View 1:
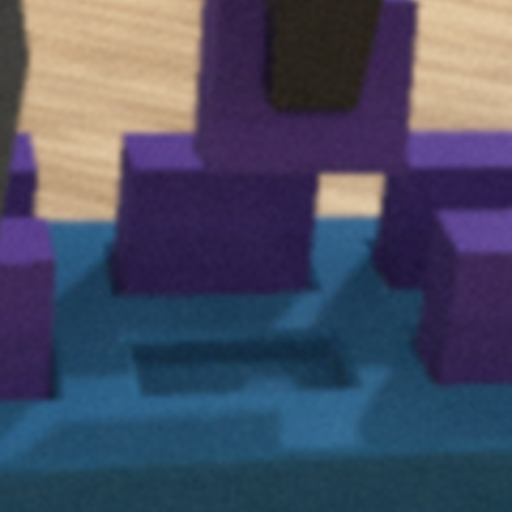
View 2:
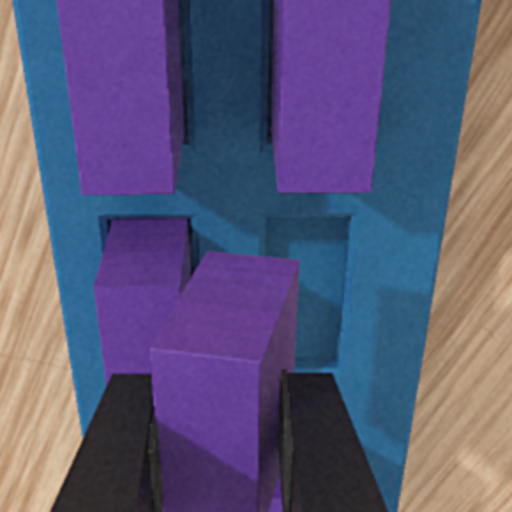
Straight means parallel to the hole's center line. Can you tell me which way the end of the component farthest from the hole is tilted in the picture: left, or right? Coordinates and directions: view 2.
Left
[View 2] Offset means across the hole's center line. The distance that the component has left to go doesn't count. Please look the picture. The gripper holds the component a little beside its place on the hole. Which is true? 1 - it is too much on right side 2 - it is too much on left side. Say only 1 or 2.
2
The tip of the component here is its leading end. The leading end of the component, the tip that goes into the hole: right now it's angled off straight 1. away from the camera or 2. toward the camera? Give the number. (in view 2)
1
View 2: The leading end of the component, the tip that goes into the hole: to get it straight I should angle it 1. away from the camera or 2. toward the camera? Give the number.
2
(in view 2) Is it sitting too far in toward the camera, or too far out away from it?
Too far in toward the camera
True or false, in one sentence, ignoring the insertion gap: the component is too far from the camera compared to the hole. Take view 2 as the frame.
False, it is not too far from the camera.
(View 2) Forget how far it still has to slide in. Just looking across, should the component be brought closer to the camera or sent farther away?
farther away
